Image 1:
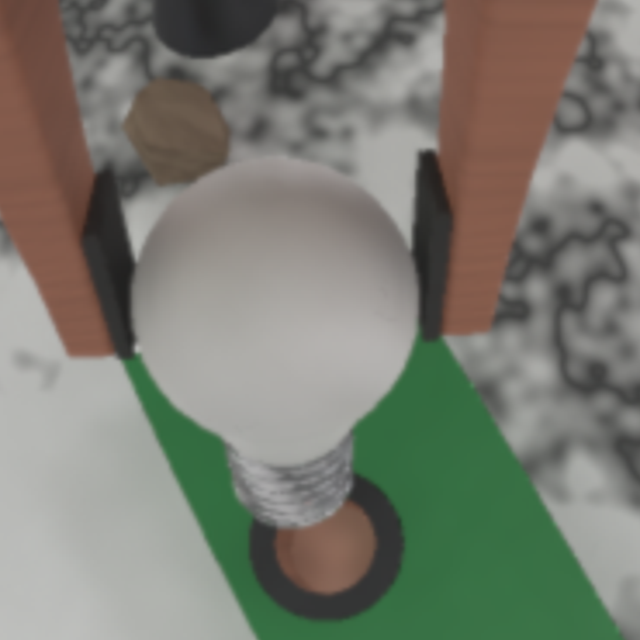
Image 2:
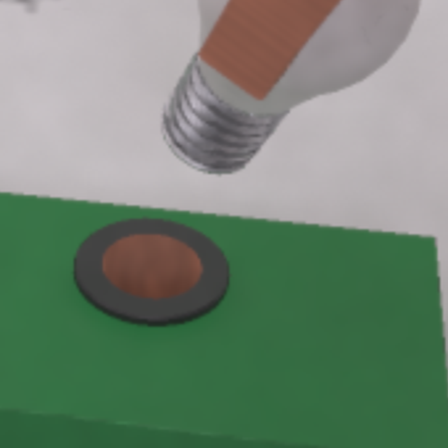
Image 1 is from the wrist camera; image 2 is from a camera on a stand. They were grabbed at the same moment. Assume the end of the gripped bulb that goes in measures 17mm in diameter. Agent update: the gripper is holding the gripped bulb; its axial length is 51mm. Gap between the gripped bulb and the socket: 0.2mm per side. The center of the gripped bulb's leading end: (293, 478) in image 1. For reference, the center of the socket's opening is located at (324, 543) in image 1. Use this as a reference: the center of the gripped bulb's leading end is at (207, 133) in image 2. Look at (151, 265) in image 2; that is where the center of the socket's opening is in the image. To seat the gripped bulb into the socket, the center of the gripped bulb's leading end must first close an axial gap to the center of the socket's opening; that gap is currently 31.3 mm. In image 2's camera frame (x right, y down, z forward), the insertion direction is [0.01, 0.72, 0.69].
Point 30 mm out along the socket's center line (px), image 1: (298, 529)
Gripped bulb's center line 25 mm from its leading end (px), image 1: (281, 366)
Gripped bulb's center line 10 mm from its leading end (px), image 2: (232, 96)
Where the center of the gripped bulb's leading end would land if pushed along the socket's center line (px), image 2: (187, 279)
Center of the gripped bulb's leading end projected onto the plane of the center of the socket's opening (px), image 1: (321, 503)

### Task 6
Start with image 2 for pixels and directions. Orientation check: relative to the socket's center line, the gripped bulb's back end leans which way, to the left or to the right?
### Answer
Right

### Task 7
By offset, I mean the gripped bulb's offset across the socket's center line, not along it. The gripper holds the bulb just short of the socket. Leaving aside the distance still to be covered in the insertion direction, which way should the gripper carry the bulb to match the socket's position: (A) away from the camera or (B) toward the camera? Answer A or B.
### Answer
A

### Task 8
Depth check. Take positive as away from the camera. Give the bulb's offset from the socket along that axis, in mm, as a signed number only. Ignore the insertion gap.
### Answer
-3

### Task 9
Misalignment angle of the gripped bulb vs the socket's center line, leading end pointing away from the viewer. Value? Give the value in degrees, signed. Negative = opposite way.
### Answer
16

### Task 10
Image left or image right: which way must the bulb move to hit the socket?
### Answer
Image left

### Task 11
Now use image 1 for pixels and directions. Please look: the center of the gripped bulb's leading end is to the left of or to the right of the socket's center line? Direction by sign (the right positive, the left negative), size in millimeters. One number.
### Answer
-1
